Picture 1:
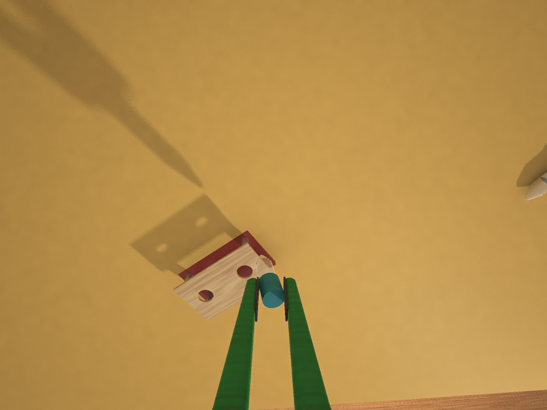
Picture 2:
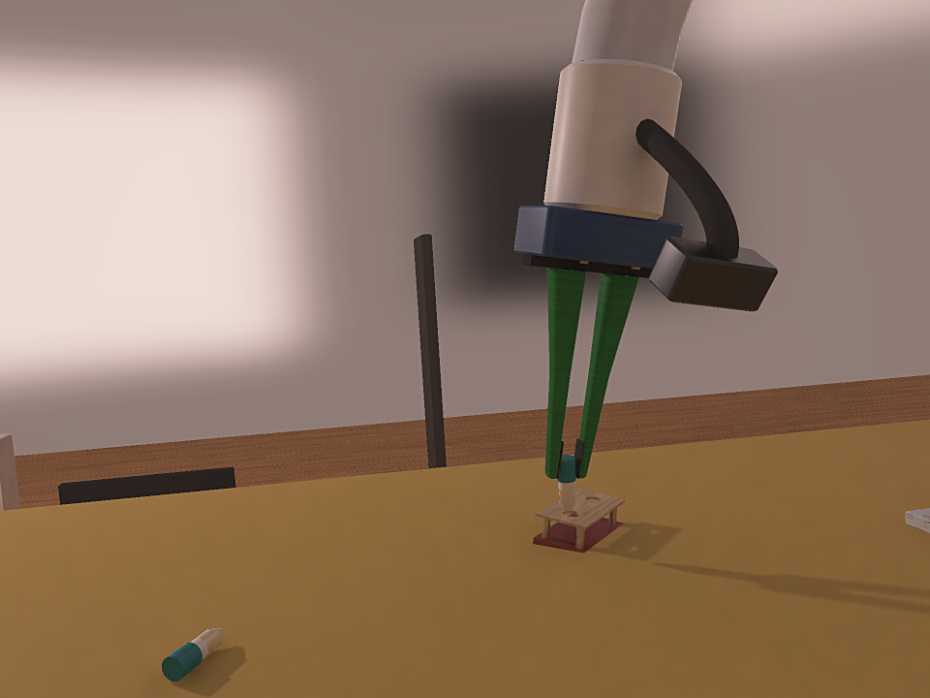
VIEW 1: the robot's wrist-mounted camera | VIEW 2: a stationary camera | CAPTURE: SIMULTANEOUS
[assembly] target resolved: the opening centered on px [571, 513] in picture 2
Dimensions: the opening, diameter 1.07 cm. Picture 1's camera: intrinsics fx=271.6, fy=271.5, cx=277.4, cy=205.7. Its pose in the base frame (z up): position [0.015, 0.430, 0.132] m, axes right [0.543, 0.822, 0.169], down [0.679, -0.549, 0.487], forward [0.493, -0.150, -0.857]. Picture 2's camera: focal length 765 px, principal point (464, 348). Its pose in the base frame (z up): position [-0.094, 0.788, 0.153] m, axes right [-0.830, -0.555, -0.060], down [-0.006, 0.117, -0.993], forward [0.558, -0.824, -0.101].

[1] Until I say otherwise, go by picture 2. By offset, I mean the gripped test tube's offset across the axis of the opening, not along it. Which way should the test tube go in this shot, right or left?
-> It should go right.
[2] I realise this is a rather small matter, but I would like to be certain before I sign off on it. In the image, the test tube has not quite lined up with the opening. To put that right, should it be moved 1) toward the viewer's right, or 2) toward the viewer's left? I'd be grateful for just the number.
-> 1
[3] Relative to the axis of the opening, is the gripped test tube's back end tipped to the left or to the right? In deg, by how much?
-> Left, 6°
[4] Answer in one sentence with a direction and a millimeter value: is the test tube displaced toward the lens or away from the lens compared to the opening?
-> It is displaced 18.6 mm toward the lens.
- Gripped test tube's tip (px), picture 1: (261, 256)
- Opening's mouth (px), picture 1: (244, 272)
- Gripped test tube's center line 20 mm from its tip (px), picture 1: (267, 276)
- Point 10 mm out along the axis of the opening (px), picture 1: (244, 281)
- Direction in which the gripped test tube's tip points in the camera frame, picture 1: [-0.22, -0.41, 0.89]
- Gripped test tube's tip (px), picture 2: (568, 516)
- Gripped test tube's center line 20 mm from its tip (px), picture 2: (566, 485)
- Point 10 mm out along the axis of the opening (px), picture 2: (572, 498)
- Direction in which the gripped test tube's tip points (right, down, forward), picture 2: [0.08, 0.98, 0.20]
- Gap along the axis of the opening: 5.2 mm
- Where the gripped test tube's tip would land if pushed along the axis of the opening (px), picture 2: (568, 524)
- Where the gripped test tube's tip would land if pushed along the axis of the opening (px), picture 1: (260, 251)
